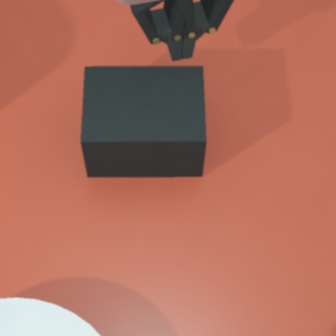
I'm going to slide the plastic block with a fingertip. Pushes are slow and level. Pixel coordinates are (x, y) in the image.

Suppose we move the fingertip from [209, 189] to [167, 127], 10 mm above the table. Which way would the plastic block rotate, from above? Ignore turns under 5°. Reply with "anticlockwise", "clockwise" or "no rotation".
anticlockwise

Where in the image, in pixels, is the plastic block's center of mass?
[144, 122]

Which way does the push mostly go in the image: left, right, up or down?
up
